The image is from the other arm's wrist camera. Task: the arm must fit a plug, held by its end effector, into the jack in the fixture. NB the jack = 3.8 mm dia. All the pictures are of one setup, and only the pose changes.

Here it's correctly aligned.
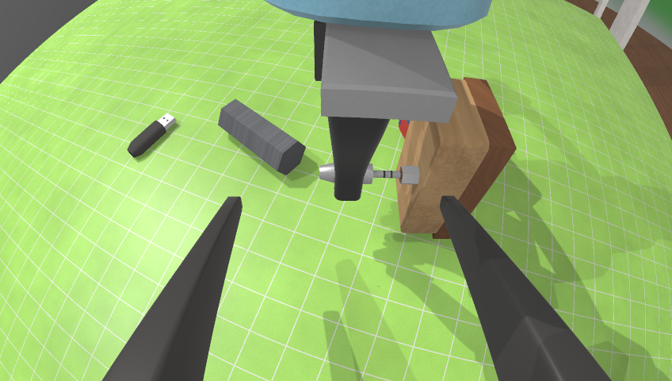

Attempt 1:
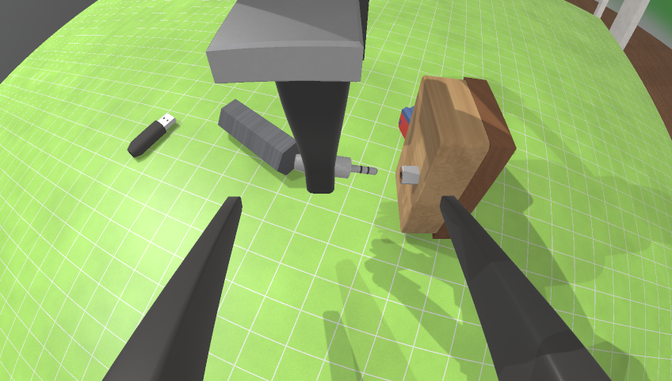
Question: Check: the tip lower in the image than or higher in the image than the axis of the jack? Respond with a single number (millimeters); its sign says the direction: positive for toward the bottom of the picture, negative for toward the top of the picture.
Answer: -1.1
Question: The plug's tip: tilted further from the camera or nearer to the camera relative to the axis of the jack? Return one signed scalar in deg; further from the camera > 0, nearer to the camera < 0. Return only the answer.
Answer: 13
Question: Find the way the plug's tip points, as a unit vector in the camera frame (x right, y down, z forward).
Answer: [0.96, 0.10, 0.25]

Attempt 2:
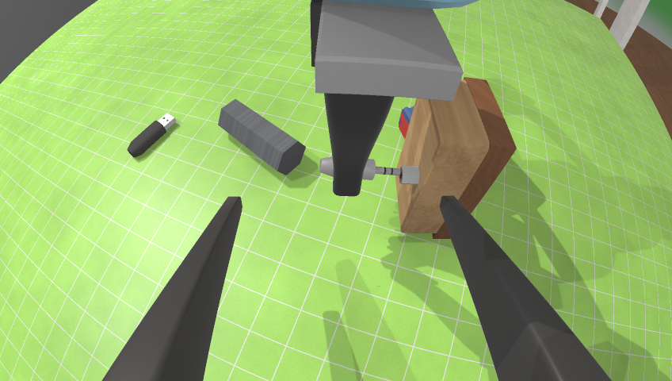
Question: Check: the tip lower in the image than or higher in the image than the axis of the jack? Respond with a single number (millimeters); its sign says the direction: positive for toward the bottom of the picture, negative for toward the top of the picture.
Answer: -1.2
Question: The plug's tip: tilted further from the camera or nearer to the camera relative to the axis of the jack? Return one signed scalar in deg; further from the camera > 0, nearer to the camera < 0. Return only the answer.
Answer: 10
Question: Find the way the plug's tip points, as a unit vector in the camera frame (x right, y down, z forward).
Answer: [0.98, 0.07, 0.19]

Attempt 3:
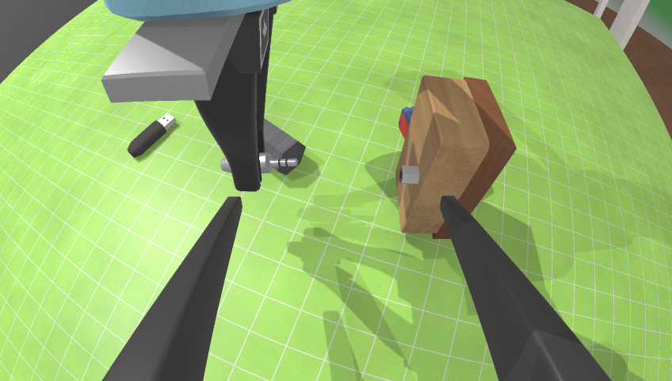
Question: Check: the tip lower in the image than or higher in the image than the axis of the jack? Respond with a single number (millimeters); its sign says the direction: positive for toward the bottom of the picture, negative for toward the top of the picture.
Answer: -4.4
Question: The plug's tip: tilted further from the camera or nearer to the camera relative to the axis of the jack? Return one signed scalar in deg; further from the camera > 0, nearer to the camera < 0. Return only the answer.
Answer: -11
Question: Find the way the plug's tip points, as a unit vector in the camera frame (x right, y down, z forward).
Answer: [0.99, 0.00, -0.17]
